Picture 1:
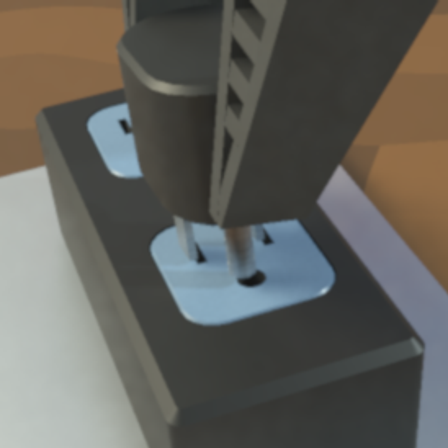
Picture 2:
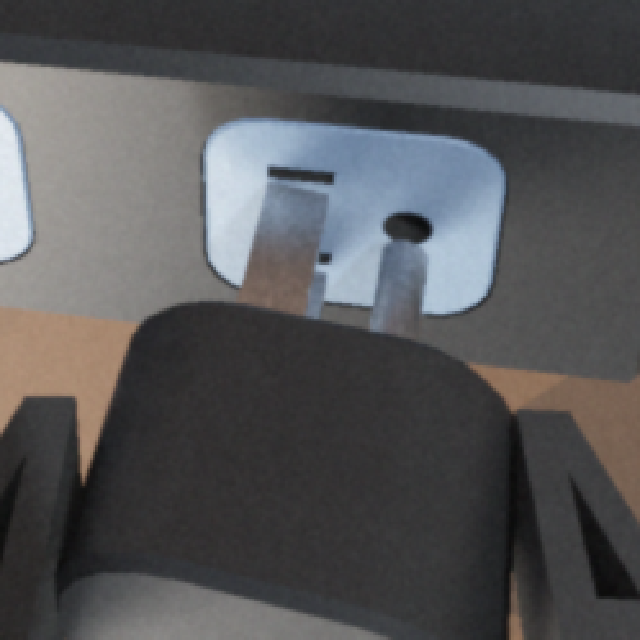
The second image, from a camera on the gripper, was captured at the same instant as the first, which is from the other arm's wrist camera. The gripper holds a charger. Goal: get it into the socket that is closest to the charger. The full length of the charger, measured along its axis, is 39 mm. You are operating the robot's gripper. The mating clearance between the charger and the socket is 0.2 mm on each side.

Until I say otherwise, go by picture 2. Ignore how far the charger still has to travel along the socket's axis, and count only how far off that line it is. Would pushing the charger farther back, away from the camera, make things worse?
Yes
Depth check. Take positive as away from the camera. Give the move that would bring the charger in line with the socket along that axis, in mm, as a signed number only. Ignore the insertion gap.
-1.5
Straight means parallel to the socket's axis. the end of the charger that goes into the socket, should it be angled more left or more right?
left
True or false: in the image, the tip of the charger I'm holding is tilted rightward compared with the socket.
True
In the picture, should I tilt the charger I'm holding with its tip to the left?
Yes
